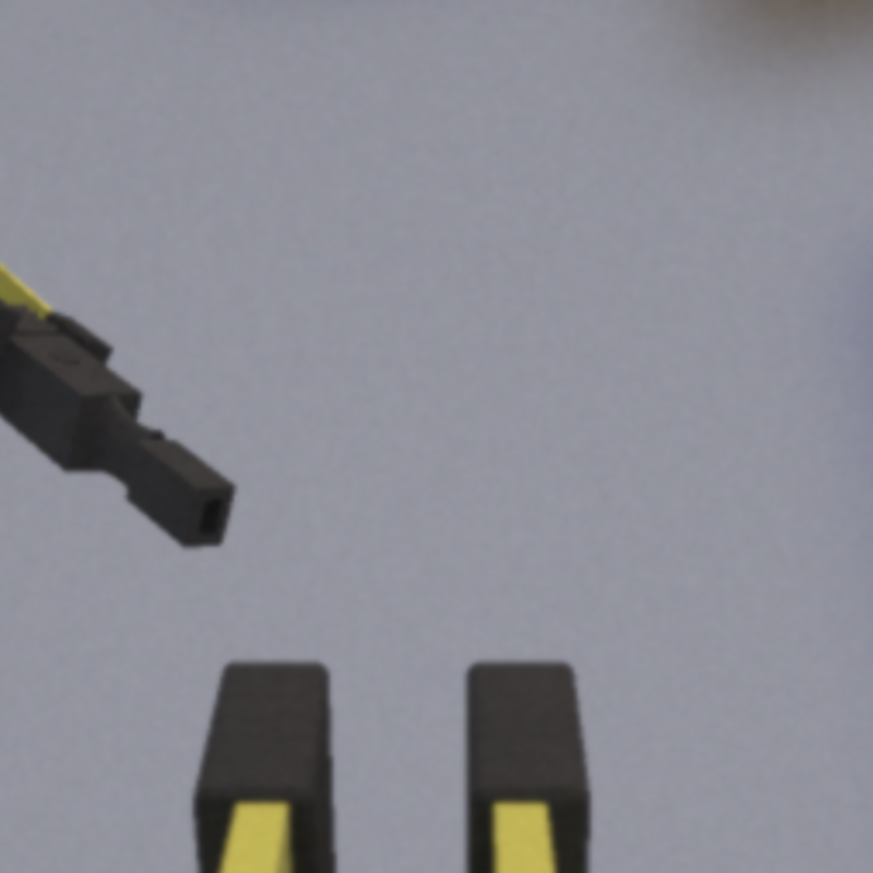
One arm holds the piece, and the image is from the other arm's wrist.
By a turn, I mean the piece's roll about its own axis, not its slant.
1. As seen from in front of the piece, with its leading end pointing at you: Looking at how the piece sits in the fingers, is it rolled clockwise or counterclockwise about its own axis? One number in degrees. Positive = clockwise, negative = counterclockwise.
-17
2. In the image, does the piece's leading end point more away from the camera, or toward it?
Toward
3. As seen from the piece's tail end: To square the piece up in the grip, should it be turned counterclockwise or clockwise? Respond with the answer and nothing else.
Counterclockwise
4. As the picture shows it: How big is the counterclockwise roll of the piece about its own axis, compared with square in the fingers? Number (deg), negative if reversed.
17
